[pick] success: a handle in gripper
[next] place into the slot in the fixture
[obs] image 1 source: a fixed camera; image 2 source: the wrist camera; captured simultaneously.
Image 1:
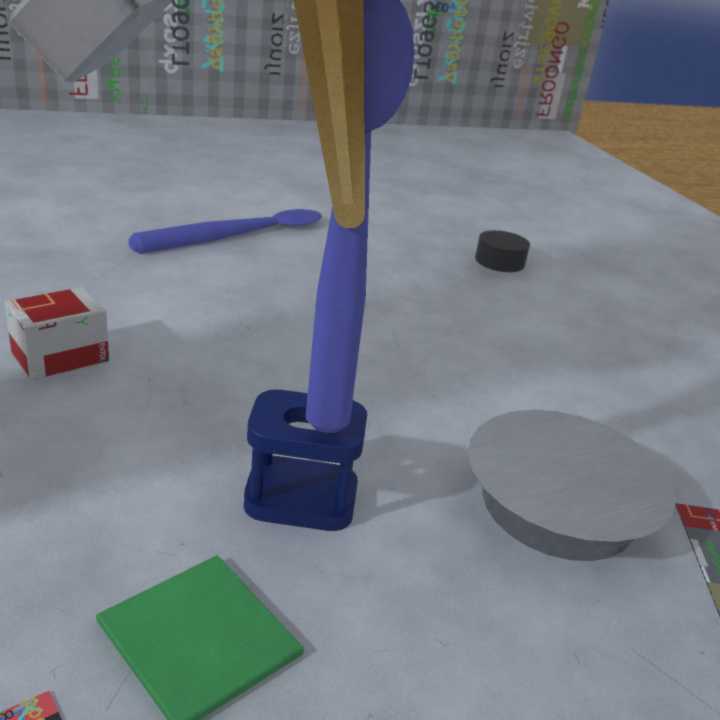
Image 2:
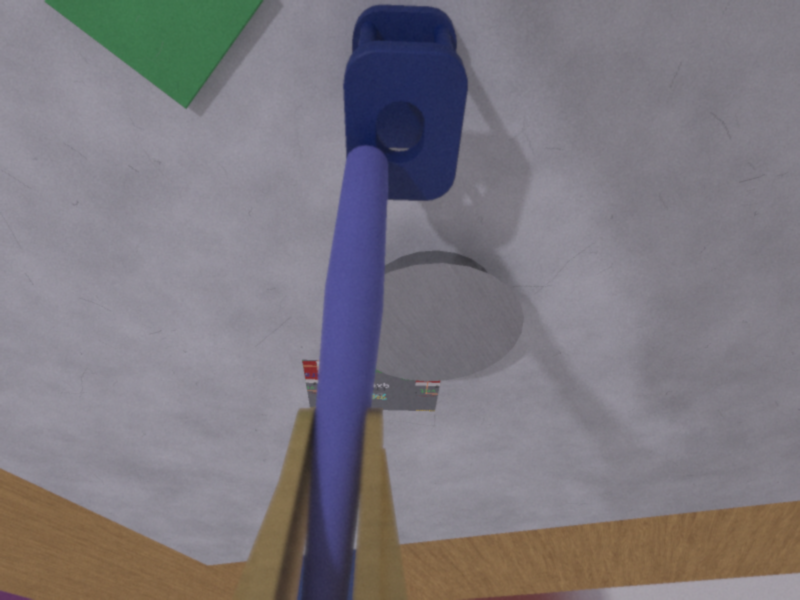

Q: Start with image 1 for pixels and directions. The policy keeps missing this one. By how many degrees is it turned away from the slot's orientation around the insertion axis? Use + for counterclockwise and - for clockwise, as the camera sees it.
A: 2°

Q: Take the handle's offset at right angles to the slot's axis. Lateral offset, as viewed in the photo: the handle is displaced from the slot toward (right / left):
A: Right

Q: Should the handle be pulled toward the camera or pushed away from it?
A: pushed
